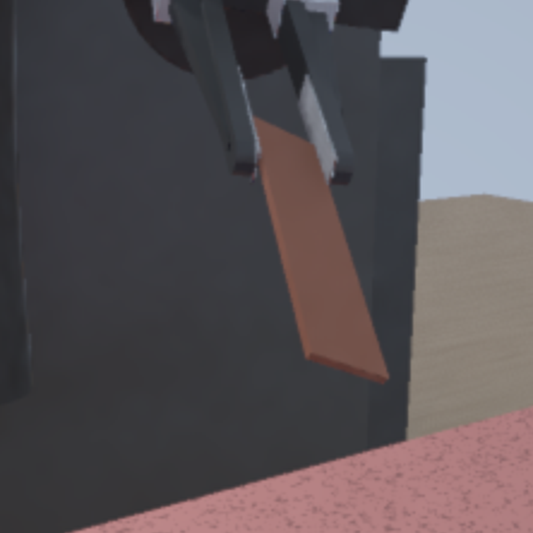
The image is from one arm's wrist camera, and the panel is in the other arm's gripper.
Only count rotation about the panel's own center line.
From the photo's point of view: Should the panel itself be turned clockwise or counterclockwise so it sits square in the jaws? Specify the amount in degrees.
20° counterclockwise
